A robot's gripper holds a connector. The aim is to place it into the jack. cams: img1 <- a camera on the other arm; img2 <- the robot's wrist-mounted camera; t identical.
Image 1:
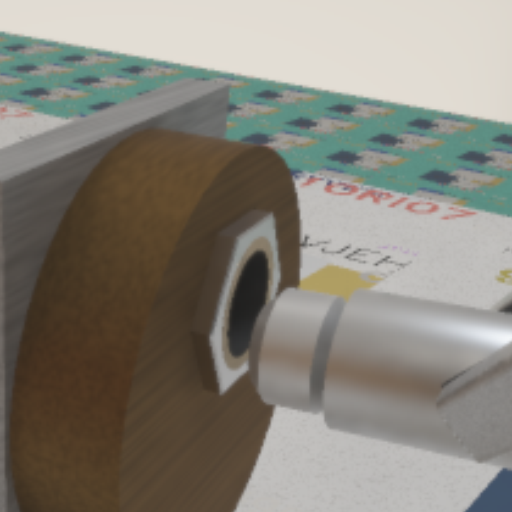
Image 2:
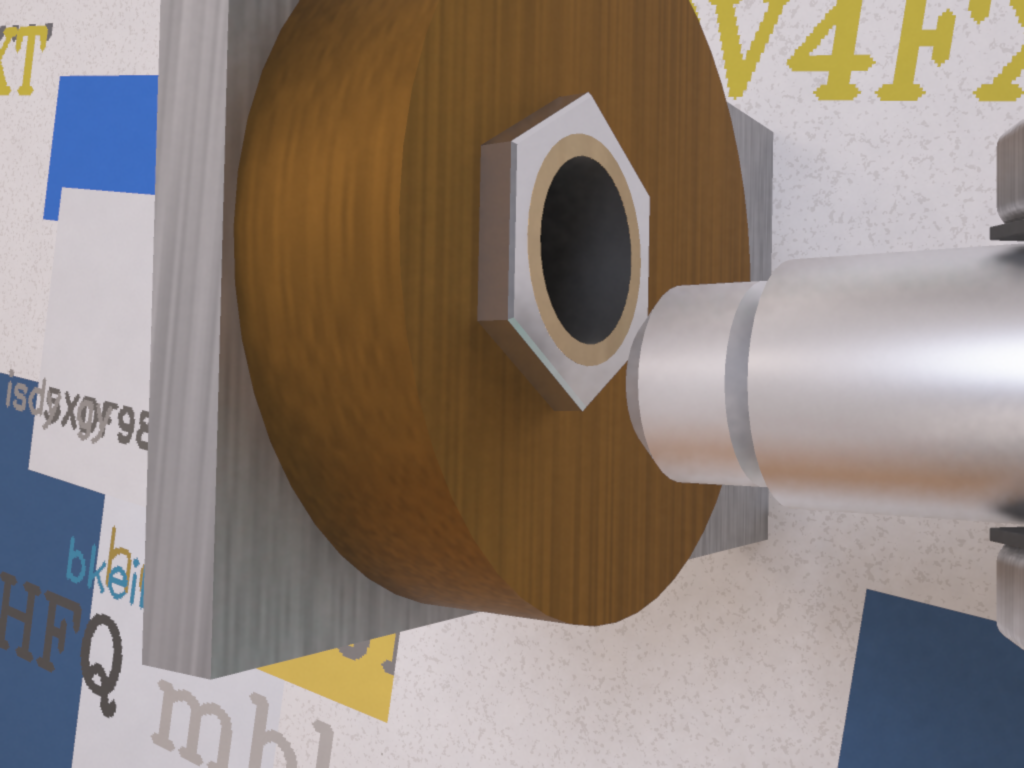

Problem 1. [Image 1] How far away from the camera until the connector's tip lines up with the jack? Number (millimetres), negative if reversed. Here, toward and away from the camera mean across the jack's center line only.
12.3
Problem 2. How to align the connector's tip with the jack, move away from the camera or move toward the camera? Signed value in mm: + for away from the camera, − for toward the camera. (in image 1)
12.3
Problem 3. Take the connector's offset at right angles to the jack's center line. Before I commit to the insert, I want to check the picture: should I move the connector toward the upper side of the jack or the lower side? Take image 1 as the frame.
Move it toward the upper side in the picture.
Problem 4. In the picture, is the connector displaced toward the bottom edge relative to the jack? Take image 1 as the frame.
Yes
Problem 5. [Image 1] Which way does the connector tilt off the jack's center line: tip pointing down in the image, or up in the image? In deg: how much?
2° down
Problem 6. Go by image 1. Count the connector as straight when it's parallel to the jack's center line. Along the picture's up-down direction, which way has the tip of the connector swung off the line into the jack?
Downward
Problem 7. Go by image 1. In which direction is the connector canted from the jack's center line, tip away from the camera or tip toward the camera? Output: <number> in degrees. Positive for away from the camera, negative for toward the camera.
1
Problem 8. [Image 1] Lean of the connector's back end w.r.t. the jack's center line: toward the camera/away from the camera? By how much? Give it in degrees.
1° toward
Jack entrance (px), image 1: (248, 304)
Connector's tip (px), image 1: (263, 342)
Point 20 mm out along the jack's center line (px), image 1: (359, 329)
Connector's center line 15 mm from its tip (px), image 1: (352, 360)
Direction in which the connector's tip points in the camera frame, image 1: [-0.89, -0.23, 0.39]
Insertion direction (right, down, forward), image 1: [-0.89, -0.26, 0.37]
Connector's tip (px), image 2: (659, 384)
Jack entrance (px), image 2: (588, 250)
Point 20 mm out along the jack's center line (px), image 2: (779, 236)
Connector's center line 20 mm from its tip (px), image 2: (863, 384)
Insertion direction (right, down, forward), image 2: [-0.84, 0.00, 0.55]
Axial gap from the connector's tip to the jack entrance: 8.0 mm
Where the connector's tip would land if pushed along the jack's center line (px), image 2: (588, 383)
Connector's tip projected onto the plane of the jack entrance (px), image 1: (218, 332)
